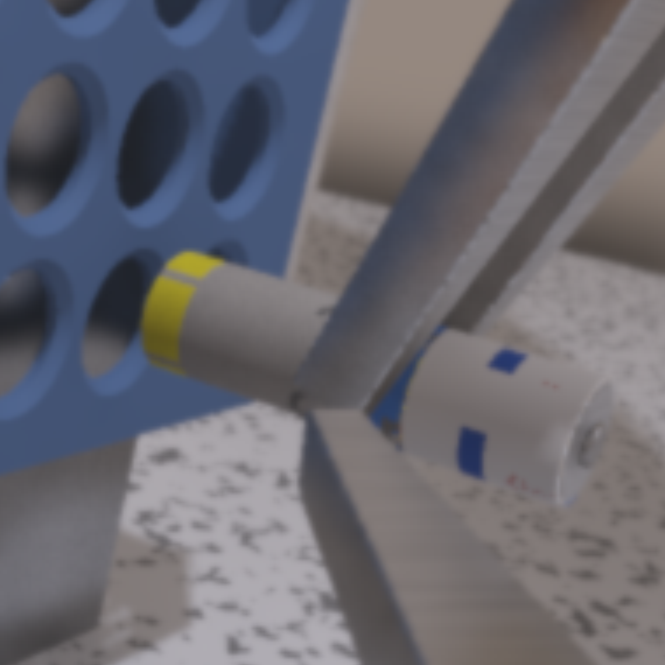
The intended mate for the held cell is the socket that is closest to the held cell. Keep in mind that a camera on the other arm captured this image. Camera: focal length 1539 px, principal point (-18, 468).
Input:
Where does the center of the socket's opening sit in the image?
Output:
(126, 322)
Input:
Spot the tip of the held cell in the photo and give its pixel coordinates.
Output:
(172, 309)
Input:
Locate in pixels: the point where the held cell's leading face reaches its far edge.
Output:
(198, 318)
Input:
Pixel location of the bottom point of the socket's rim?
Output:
(106, 383)
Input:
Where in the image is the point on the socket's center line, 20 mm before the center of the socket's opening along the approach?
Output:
(236, 359)
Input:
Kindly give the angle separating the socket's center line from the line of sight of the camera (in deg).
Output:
60 degrees
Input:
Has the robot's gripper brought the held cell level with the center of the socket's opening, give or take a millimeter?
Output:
No
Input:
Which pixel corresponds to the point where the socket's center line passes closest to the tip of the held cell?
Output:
(167, 336)
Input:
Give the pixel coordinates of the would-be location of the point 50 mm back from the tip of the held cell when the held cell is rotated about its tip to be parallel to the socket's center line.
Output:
(480, 408)
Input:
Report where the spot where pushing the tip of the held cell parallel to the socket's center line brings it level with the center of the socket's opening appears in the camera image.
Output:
(132, 295)
